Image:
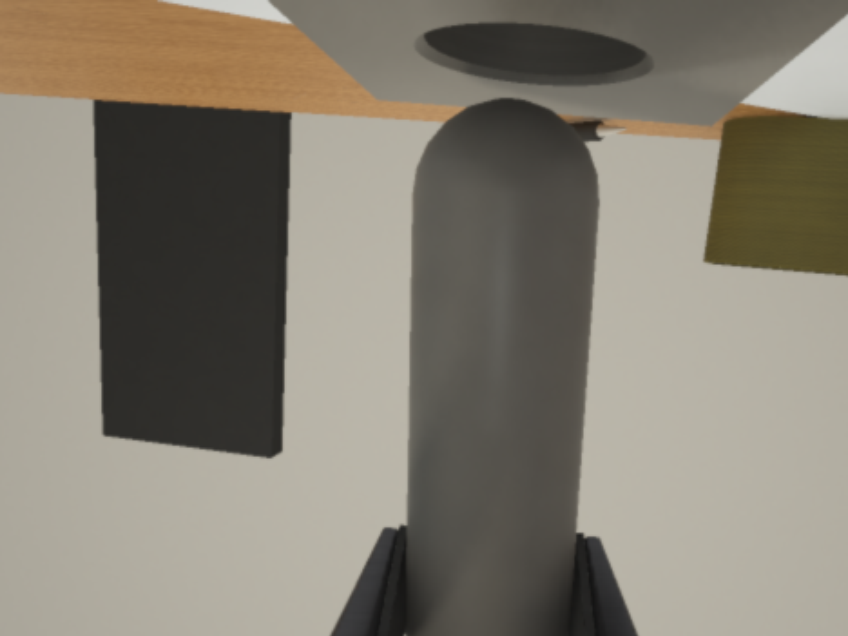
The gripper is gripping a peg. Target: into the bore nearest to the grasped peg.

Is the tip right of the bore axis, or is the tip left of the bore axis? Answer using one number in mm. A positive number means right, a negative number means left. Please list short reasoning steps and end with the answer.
Tip at x=510, y=101, bore at x=533, y=58
Gap along the axis ≈ 4.7 mm
Pushed straight in, it lands at x=513, y=68
Its miss has a component of 19.5 px left
Scale that way ≈ 6.92 px/mm
Offset = 19.5 / 6.92 = 2.8 mm
Answer: -2.8
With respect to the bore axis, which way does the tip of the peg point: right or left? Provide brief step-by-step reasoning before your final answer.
Tip at x=510, y=101
50 mm back along its center line: x=496, y=426
If it were straight, that would be at x=482, y=425
The difference has a component of 14.0 px right
At about 6.06 px/mm, that's 14.0 / 6.06 = 2.3 mm
Its back end leans asin(2.3 / 50) = 3° that way, so its tip points left
Answer: left
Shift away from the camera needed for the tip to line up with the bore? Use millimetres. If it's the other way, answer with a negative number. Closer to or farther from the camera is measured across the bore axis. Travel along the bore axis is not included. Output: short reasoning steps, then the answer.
Tip at x=510, y=101, bore at x=533, y=58
Gap along the axis ≈ 4.7 mm
Pushed straight in, it lands at x=513, y=68
Its miss has a component of 11.4 px away from the camera
Scale that way ≈ 1.65 px/mm
Offset = 11.4 / 1.65 = 6.9 mm
Answer: -6.9
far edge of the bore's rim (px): x=530, y=82
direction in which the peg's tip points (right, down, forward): [0.04, -0.97, -0.23]
